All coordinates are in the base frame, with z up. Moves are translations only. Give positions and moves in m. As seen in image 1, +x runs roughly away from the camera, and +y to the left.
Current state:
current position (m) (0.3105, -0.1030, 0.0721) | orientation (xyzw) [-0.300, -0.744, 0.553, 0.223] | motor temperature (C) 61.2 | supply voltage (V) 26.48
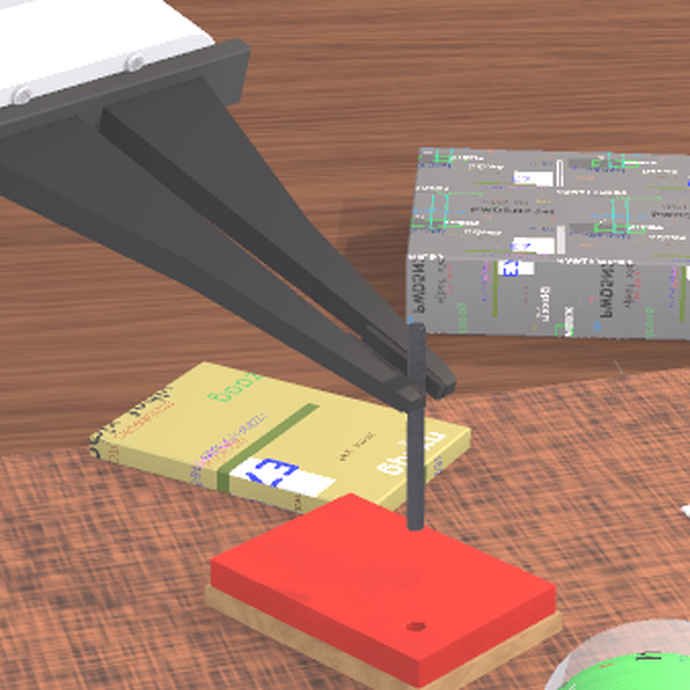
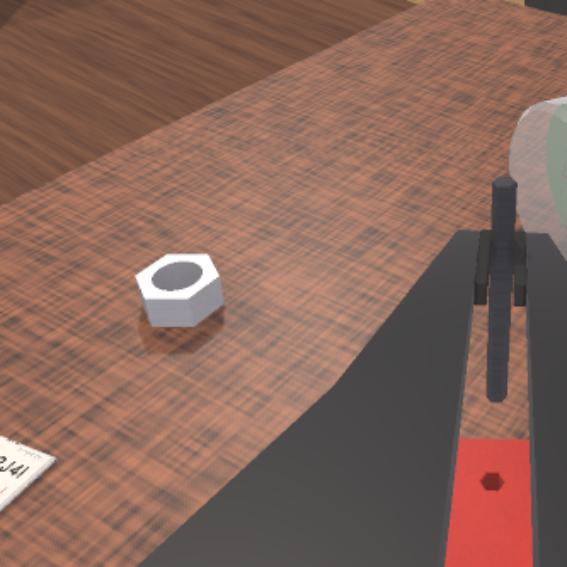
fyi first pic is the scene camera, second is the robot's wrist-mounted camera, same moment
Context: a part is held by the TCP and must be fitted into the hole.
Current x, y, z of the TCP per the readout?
(0.3105, -0.1030, 0.0721)

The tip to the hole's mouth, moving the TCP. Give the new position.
(0.3103, -0.1032, 0.0467)

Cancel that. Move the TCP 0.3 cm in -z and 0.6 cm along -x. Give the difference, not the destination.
(-0.0060, 0.0000, -0.0030)
